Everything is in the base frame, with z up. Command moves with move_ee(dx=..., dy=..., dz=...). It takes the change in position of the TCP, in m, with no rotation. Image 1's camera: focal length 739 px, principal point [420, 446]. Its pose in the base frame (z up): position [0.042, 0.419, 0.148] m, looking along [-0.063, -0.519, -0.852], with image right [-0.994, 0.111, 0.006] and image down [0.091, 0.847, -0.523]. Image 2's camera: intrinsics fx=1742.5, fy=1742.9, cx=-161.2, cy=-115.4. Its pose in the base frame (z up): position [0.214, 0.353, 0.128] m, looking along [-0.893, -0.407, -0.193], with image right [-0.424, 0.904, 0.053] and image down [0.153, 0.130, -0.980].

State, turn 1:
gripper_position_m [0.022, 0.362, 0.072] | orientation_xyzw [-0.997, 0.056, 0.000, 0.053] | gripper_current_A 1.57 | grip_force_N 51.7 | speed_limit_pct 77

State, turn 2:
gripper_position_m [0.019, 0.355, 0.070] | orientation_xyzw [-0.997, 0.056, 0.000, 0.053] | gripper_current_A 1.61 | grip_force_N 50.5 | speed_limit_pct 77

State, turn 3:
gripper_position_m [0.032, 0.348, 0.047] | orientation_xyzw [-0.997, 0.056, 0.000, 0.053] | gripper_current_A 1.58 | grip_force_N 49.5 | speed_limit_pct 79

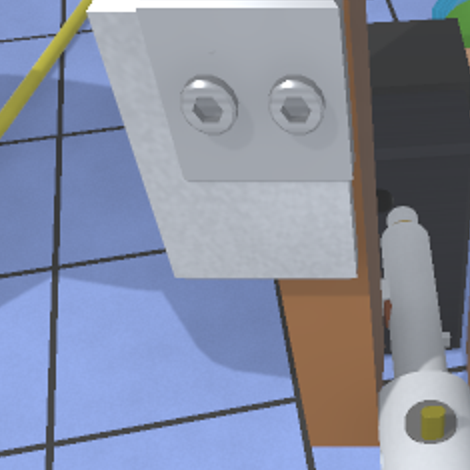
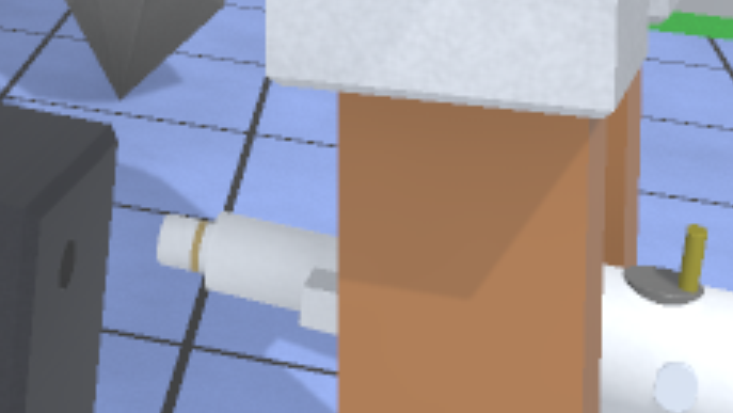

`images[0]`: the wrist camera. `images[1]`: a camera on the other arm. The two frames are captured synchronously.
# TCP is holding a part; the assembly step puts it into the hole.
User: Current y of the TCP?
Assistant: 0.348
